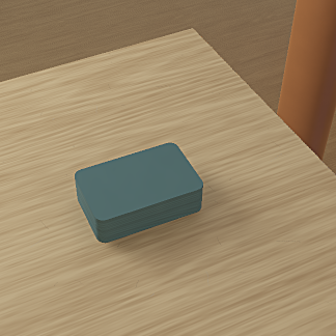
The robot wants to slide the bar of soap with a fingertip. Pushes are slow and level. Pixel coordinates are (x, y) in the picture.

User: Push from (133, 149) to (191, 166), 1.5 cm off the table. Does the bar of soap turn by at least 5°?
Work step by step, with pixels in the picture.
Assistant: In the picture, it goes mostly right.
The center of mass is at (138, 190).
The push's line passes above the center of mass.
Pushing right, above the center of mass, turns it clockwise.
Answer: Yes
